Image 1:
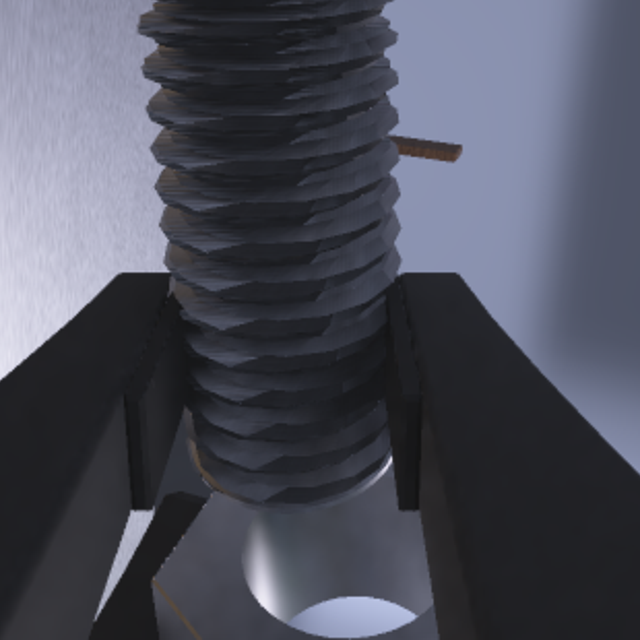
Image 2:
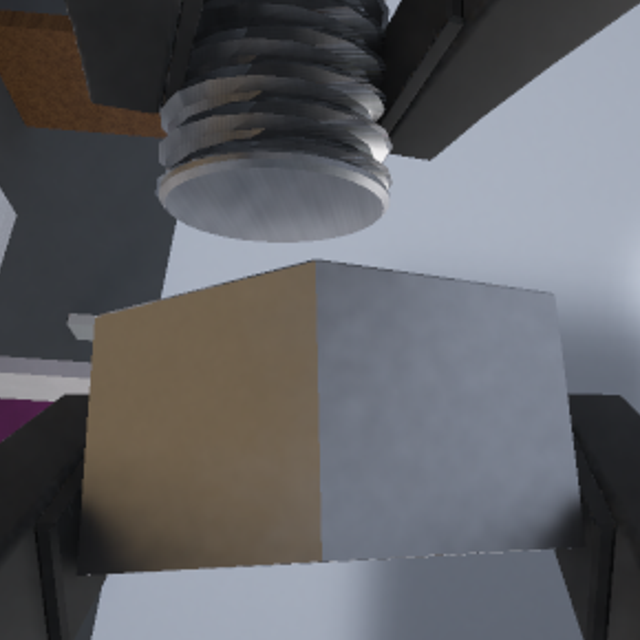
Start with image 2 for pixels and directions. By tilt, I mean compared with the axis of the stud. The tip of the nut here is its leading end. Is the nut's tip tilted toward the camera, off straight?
No.

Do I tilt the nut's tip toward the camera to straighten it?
Yes.

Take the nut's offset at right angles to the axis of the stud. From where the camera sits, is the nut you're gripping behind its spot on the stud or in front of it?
In front

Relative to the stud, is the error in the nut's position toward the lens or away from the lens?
Toward the lens

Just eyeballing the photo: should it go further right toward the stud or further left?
It should go further left.

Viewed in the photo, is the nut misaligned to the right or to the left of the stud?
Right

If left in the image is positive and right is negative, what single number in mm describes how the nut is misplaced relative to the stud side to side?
-5.9 mm
